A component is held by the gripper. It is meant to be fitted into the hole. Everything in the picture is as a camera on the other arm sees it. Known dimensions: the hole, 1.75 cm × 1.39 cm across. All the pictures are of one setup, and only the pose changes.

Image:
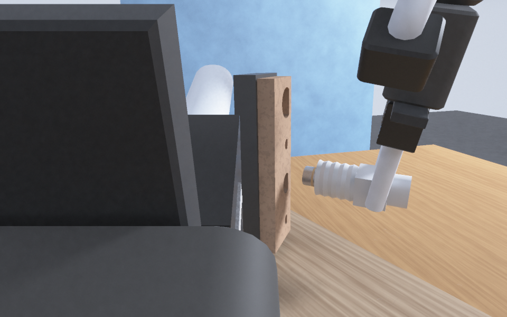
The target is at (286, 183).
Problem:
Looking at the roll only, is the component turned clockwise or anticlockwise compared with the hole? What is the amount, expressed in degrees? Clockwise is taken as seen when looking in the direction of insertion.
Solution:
Anticlockwise, 12 degrees
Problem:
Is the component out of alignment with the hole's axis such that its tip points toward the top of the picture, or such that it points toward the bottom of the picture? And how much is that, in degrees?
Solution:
Up, 4 degrees
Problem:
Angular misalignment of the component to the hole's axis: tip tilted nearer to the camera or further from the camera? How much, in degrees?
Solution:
Further, 3 degrees
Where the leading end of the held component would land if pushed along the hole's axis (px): (290, 173)

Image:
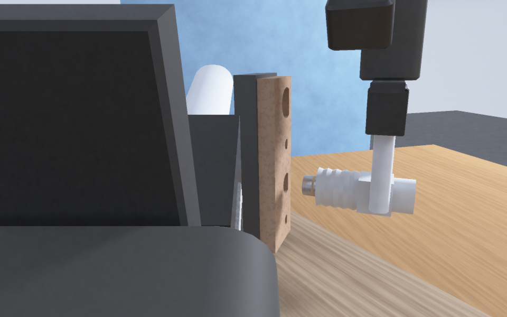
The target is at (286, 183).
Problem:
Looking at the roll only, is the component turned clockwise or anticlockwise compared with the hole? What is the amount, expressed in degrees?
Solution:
0 degrees
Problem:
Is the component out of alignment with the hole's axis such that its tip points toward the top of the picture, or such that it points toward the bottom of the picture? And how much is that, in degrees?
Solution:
0 degrees
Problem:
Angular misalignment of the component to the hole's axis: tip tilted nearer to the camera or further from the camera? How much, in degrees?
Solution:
0 degrees
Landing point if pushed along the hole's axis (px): (286, 183)

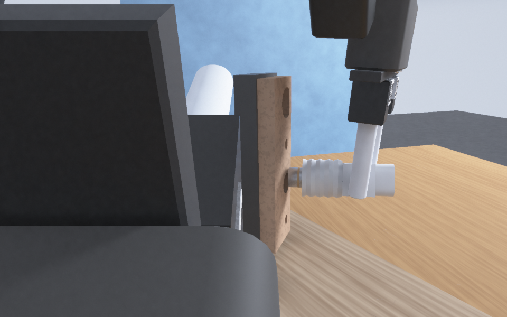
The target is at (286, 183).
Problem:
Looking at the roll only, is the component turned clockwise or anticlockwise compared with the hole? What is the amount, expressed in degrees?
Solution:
Clockwise, 16 degrees
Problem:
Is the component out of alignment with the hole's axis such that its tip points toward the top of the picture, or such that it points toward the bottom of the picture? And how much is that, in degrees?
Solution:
Down, 4 degrees
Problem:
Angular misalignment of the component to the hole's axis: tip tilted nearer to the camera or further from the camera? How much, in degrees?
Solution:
Nearer, 9 degrees
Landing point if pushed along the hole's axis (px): (287, 177)

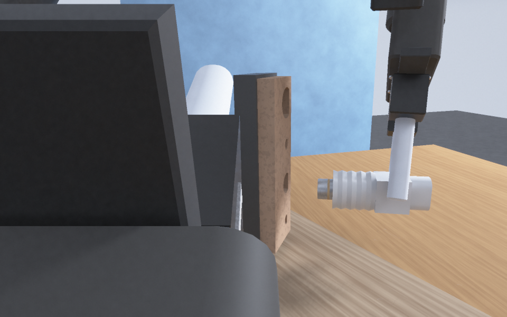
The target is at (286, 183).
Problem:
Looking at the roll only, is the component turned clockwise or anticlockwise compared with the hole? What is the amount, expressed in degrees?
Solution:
0 degrees
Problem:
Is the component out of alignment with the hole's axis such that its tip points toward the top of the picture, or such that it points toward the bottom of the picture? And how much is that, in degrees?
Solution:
Down, 4 degrees
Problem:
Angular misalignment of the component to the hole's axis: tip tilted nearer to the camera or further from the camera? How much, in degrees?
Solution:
Nearer, 9 degrees
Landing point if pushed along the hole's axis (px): (286, 185)

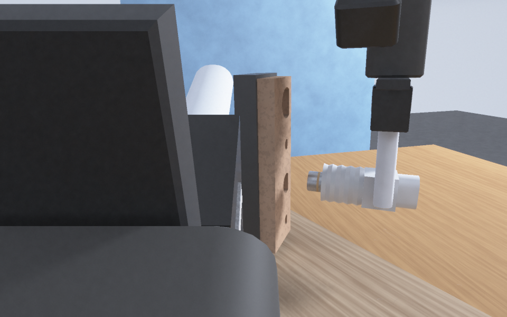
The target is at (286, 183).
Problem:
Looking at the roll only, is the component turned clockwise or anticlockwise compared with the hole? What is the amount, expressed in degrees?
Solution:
0 degrees
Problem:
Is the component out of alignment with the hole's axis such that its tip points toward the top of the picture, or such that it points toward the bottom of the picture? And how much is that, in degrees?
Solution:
0 degrees
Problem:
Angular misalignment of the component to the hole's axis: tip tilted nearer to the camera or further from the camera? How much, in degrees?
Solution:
Nearer, 4 degrees
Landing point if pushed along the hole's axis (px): (287, 178)

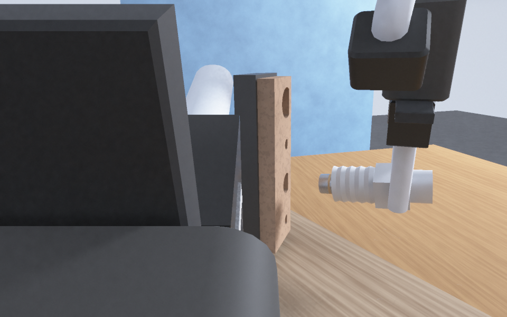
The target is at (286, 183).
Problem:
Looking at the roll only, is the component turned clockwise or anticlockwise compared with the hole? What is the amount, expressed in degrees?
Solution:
Anticlockwise, 20 degrees
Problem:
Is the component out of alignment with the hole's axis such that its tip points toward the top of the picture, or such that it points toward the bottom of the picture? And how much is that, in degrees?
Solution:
Down, 4 degrees
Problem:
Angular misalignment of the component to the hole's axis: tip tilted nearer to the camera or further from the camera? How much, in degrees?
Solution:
Further, 6 degrees
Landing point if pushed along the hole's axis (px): (289, 180)

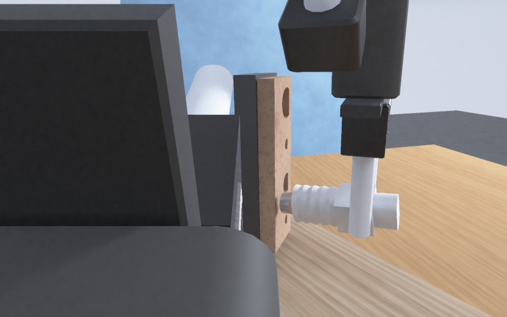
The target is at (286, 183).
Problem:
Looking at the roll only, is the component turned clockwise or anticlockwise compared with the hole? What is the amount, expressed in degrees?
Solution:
Anticlockwise, 22 degrees
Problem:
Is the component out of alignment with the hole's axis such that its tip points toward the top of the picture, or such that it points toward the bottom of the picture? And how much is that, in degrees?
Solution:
Down, 3 degrees
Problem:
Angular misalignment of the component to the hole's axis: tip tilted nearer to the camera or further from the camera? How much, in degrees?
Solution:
Further, 6 degrees
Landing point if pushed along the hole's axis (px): (277, 201)

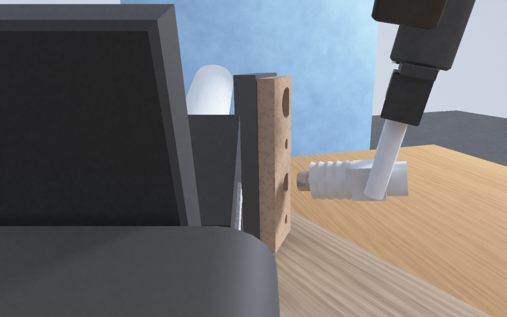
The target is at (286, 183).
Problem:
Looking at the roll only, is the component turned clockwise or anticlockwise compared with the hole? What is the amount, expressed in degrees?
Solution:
0 degrees
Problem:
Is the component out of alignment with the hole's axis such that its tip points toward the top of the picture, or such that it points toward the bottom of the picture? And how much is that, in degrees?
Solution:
Down, 7 degrees
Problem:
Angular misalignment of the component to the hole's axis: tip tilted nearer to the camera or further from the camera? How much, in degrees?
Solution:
Further, 3 degrees
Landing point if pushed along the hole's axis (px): (287, 180)
